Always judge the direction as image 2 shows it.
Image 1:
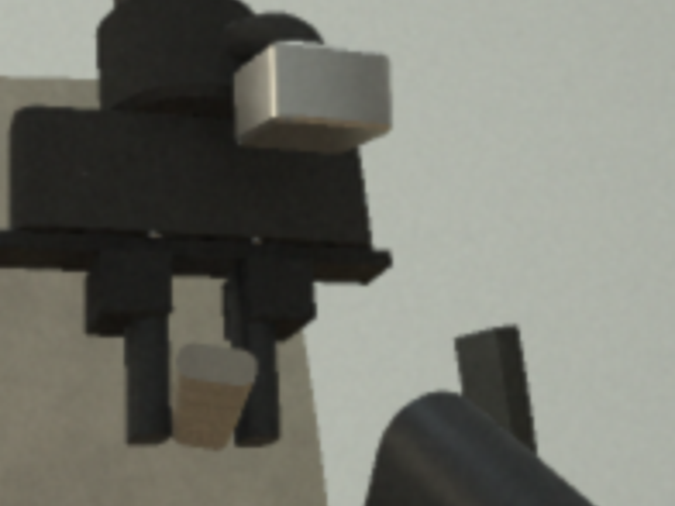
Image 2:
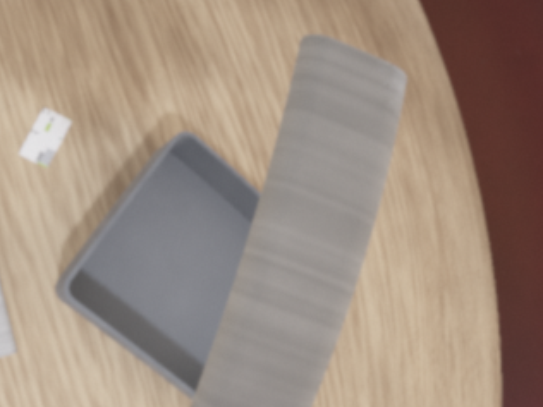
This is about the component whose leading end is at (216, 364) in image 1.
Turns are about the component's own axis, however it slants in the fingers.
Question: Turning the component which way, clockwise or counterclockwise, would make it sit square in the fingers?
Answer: clockwise
